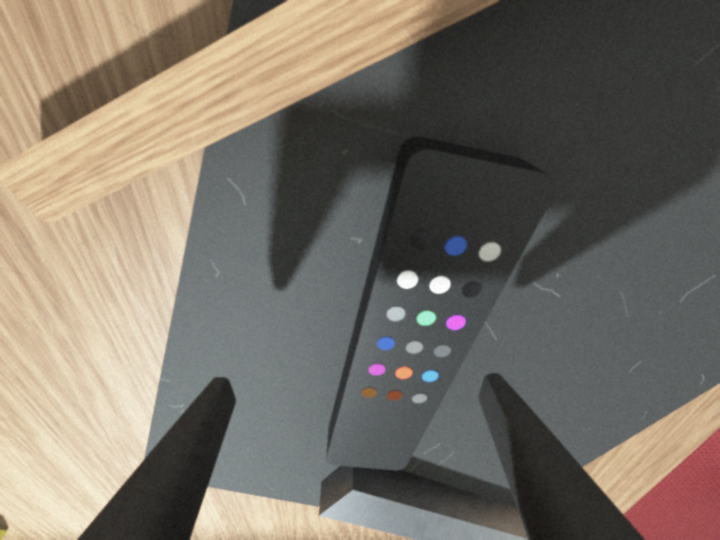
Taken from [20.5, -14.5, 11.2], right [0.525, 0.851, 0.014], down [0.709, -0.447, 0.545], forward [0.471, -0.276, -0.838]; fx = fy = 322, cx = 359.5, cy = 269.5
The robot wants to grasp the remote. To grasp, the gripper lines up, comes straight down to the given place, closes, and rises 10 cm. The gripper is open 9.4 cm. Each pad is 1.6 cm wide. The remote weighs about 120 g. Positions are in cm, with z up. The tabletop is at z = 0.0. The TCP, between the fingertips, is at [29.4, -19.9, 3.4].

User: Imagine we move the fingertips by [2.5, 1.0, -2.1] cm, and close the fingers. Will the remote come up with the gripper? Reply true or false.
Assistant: true

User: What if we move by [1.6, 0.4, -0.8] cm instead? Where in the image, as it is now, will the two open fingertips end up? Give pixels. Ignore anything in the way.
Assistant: [273, 390] and [497, 387]

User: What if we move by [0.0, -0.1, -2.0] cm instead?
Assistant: [246, 350] and [464, 347]

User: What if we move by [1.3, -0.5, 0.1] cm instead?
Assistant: [245, 414] and [480, 410]

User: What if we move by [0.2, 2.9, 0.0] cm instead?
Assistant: [296, 364] and [559, 361]
